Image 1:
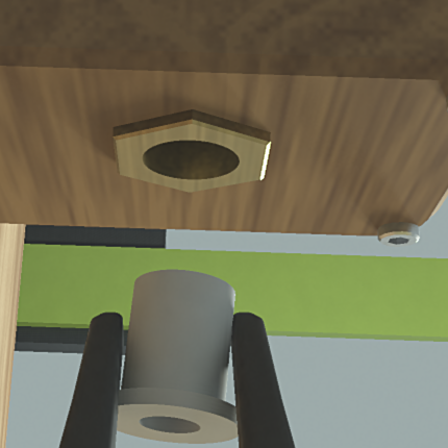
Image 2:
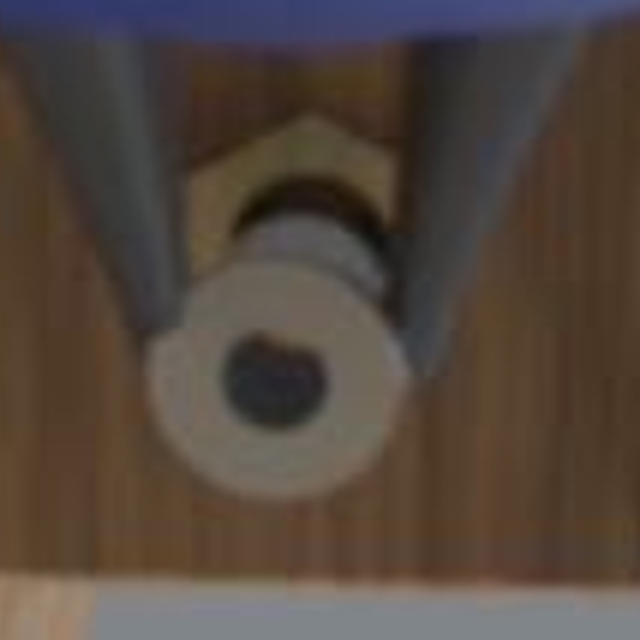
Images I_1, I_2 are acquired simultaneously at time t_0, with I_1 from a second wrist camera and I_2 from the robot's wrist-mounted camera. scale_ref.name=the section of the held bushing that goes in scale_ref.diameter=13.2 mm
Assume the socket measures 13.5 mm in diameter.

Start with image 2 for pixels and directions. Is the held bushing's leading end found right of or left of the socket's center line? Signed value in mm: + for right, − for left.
0
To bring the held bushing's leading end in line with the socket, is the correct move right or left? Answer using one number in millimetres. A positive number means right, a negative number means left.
0
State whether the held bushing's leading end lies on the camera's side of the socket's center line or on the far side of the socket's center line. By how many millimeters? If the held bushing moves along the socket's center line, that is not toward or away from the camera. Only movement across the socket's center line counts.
4 mm to the camera's side
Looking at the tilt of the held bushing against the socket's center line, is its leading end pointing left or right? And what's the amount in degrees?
4 degrees right
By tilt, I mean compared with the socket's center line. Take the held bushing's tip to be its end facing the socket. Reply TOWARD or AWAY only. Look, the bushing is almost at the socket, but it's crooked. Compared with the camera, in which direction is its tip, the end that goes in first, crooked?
AWAY
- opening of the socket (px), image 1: (190, 160)
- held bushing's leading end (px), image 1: (184, 289)
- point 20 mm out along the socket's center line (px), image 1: (185, 299)
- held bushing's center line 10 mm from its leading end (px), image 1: (176, 362)
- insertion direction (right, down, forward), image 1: [0.04, -0.96, 0.29]
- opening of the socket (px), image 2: (309, 247)
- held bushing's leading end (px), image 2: (299, 299)
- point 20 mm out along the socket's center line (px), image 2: (302, 346)
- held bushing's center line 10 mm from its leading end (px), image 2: (286, 342)
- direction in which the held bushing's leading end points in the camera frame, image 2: [0.10, -0.33, 0.94]
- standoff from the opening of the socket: 20 mm
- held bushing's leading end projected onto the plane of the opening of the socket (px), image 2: (307, 204)
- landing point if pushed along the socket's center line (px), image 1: (189, 148)
